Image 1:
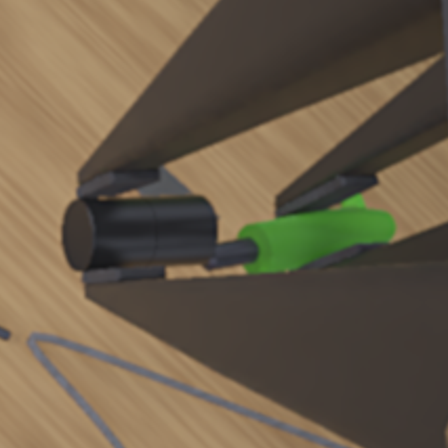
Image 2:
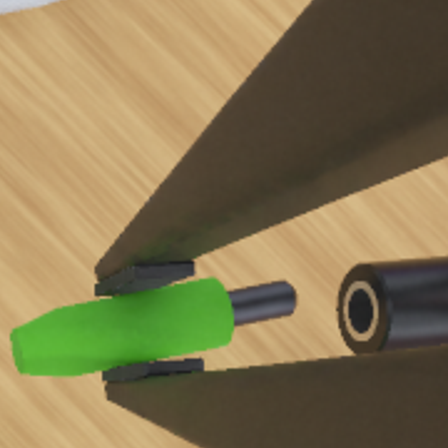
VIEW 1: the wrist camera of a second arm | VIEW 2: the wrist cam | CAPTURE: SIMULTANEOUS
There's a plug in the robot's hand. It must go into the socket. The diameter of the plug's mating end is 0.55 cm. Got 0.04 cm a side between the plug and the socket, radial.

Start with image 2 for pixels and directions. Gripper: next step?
Tilt the plug's back end 6.8° up in the image, pivoting on its tip. Shift the plug 0.28 cm down in the image and 0.86 cm closer to the camera. Then slide it straight in.
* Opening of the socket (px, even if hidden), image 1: [198, 230]
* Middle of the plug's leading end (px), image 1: [203, 258]
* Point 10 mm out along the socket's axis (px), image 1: [247, 227]
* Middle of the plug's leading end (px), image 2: [290, 296]
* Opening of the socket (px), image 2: [360, 311]
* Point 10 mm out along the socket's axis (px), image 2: [288, 317]
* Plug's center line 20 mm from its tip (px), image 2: [157, 323]
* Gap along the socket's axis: 0.54 cm
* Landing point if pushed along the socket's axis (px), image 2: [327, 294]
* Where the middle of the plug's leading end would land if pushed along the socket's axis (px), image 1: [177, 260]
